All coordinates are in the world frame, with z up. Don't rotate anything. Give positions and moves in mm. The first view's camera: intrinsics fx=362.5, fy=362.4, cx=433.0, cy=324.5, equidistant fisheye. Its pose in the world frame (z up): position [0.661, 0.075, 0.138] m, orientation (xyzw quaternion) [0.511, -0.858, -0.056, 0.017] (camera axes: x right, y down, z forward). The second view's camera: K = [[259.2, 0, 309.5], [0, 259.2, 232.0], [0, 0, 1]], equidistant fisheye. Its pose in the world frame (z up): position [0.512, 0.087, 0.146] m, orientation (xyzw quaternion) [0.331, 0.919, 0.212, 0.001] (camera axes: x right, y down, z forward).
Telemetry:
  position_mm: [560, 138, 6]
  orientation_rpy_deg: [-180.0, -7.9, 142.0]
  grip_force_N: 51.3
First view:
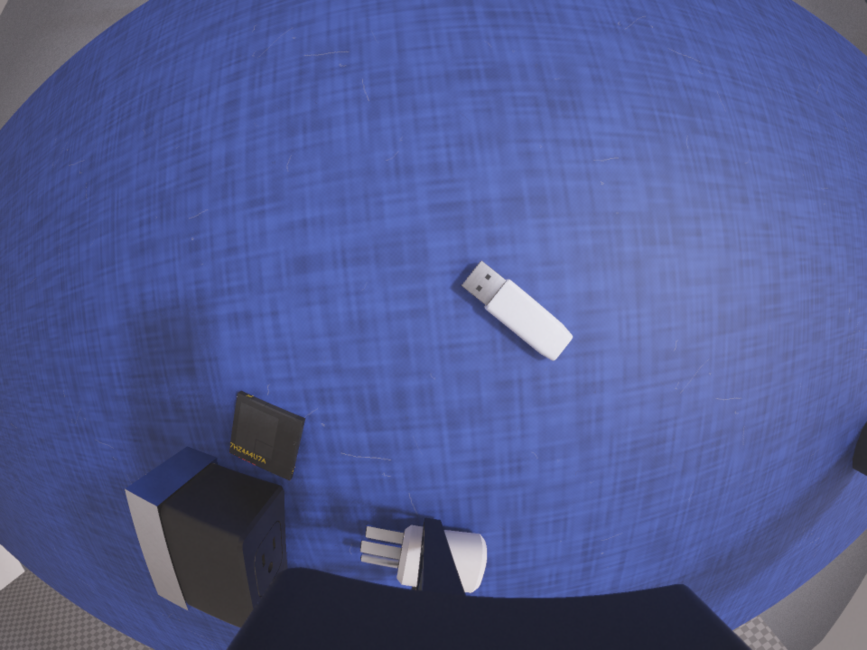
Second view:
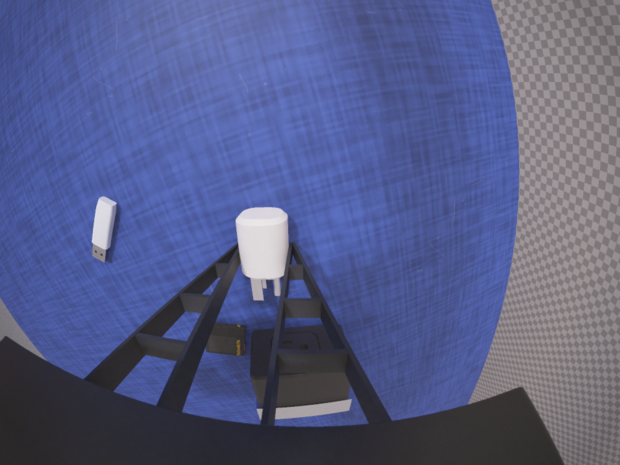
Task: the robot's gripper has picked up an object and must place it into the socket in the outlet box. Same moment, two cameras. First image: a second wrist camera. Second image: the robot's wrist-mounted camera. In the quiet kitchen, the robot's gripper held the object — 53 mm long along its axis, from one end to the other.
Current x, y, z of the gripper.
[560, 138, 6]
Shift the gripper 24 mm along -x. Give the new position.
[536, 138, 6]
